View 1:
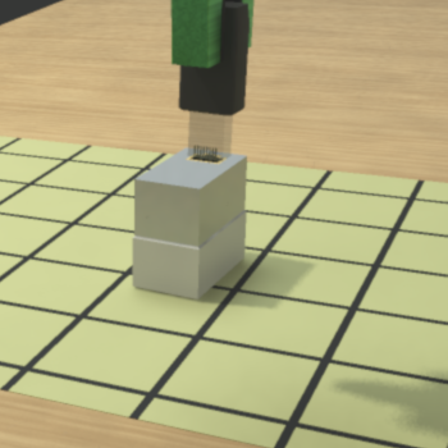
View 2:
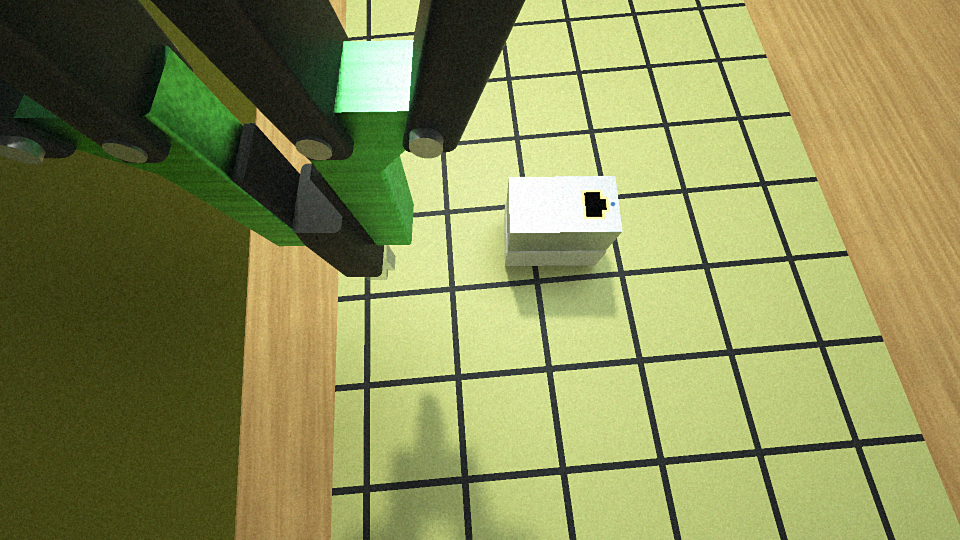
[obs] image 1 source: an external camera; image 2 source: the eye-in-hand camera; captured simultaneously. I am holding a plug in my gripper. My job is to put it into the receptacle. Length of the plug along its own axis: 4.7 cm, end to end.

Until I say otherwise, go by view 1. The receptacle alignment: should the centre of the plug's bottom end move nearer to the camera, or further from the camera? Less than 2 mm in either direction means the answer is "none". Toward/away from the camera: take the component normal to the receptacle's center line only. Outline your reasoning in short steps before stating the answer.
View 1: tip at [209, 156], receptacle at [206, 158]
View 2: tip at [379, 263], receptacle at [593, 204]
Let g be the gap along the axis, d the offset away from view 1's camera, and s the offset to the right in view 1
s ≈ 0.8 mm
In view 1 it looks 0.7 mm out along the axis: 0.96 g + 0.29 d = 0.7
In view 2 it looks -51.8 mm across the axis (right is positive): 0.59 d + 0.81 s = -51.8
Solving: g = 27.6 mm, d = -88.9 mm
Answer: further
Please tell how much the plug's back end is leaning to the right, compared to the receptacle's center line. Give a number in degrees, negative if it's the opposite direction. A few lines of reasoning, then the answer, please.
Tip at [209, 156]
20 mm back along its center line: [212, 93]
If it were straight, that would be at [210, 93]
The difference has a component of 1.3 px to the right
At about 3.32 px/mm, that's 1.3 / 3.32 = 0.4 mm
Its back end leans asin(0.4 / 20) = 1° that way, so its tip points to the left
Answer: 1
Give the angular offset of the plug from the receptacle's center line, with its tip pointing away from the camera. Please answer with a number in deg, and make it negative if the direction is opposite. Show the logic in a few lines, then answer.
Tip at [209, 156]
20 mm back along its center line: [212, 93]
If it were straight, that would be at [210, 93]
The difference has a component of 0.2 px further from the camera
At about 0.76 px/mm, that's 0.2 / 0.76 = 0.3 mm
Its back end leans asin(0.3 / 20) = 1° that way, so its tip points nearer to the camera
Answer: -1
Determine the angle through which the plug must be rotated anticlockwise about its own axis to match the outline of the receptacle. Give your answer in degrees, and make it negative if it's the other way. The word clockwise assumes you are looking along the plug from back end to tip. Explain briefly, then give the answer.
Across its tip, its midline runs from [191, 154] to [226, 159]
Matched to the receptacle, that would run from [191, 154] to [226, 159]
So it's rolled about 0°
Answer: 0
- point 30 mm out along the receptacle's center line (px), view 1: [208, 84]
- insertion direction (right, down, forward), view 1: [0.03, 0.93, 0.37]
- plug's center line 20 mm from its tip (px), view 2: [360, 242]
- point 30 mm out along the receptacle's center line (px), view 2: [615, 164]
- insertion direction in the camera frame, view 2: [0.02, 0.30, 0.95]
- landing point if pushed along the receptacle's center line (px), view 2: [398, 284]
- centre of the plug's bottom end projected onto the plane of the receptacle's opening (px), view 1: [206, 239]
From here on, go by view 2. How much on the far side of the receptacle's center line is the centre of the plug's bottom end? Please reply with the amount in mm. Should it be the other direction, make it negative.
-41.5
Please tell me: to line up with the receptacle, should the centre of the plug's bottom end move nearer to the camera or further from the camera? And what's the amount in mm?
41.5 mm further
